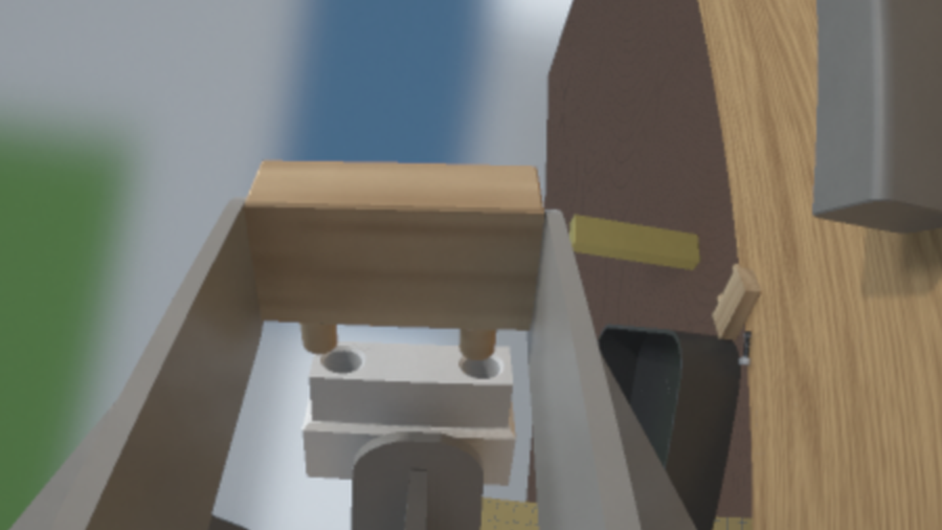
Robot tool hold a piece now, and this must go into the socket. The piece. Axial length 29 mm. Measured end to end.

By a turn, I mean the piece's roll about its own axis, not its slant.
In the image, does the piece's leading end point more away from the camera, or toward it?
away
